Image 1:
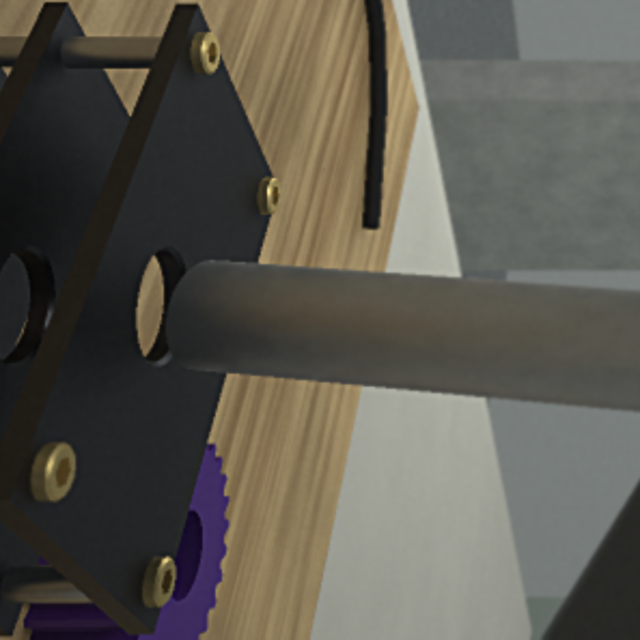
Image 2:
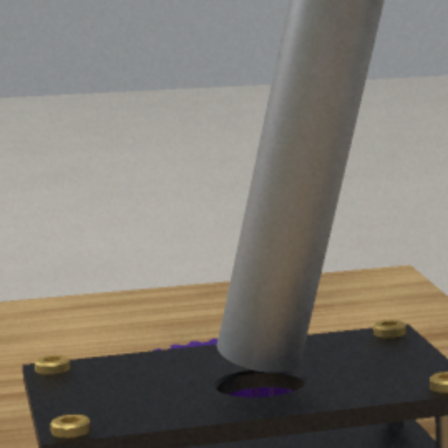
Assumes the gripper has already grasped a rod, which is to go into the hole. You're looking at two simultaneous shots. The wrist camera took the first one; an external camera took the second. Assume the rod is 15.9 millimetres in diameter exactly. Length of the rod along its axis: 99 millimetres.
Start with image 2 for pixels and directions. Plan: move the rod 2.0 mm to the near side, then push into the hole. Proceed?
No. Tilt the rod's back end 13.8° left and 10.0° to the far side, pivoting on its leading end. Then make that move, and push it straight in.
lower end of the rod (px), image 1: (204, 314)
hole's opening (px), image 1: (164, 305)
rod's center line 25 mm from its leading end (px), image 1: (354, 327)
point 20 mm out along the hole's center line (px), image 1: (302, 304)
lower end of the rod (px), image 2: (259, 352)
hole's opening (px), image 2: (260, 382)
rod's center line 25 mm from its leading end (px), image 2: (286, 229)
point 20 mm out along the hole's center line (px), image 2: (255, 277)
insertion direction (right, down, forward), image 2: [0.03, 0.97, 0.23]
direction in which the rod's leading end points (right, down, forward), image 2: [-0.23, 0.90, 0.36]
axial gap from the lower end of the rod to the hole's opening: 5.3 mm
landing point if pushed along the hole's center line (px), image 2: (260, 379)
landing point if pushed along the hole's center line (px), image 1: (167, 314)
